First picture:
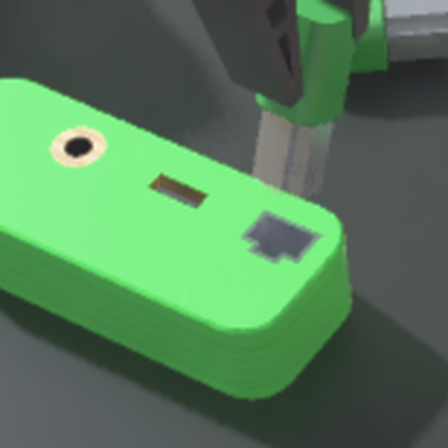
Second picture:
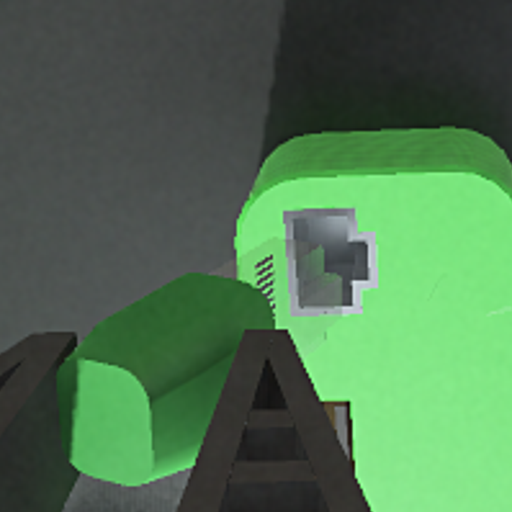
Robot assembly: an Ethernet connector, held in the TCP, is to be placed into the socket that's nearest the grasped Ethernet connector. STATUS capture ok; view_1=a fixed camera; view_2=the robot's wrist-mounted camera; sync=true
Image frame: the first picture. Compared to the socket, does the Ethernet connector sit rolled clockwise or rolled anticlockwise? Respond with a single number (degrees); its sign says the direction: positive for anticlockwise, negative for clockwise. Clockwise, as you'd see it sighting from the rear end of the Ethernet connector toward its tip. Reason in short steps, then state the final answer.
Across its tip, its midline runs from [261, 174] to [310, 197]
Matched to the socket, that would run from [261, 174] to [311, 196]
So it's rolled about 2° clockwise
=> -2
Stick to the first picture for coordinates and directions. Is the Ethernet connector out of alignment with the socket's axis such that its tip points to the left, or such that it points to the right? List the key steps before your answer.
Tip at [286, 185]
30 mm back along its center line: [312, 31]
If it were straight, that would be at [269, 61]
The difference has a component of 46.8 px to the right
At about 5.49 px/mm, that's 46.8 / 5.49 = 8.5 mm
Its rear end leans asin(8.5 / 30) = 16° that way, so its tip points to the left
=> left
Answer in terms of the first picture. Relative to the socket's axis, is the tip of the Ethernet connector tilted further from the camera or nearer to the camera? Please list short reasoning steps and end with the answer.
If it were straight, the Ethernet connector would be seen about 47° from end-on
It's seen about 67° from end-on
Its rear end leans 67 - 47 = 20° further from the camera, so its tip points nearer to the camera
=> nearer
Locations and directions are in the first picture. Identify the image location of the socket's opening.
[281, 236]
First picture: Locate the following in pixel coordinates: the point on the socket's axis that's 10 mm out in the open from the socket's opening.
[275, 198]
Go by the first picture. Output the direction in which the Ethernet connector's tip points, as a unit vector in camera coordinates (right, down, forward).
[-0.19, 0.78, 0.59]
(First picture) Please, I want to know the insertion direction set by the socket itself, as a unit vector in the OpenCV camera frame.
[0.06, 0.52, 0.85]
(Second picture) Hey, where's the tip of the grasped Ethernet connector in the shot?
[300, 288]
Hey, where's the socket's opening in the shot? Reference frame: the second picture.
[323, 262]
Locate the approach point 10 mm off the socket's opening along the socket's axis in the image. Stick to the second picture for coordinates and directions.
[316, 293]
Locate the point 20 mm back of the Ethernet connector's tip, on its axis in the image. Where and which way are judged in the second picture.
[197, 358]
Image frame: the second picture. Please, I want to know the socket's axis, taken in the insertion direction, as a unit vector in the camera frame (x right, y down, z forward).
[0.00, -0.21, 0.98]
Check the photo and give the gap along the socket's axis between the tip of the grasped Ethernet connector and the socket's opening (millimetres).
12.9
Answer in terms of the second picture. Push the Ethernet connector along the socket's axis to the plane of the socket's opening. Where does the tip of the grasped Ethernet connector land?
[310, 248]
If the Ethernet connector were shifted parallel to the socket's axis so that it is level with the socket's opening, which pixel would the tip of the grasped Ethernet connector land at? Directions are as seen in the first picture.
[292, 235]
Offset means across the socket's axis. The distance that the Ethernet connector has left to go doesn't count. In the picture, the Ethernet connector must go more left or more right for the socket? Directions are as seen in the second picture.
More right
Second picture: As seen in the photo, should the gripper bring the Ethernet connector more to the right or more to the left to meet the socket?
It should bring it more to the right.
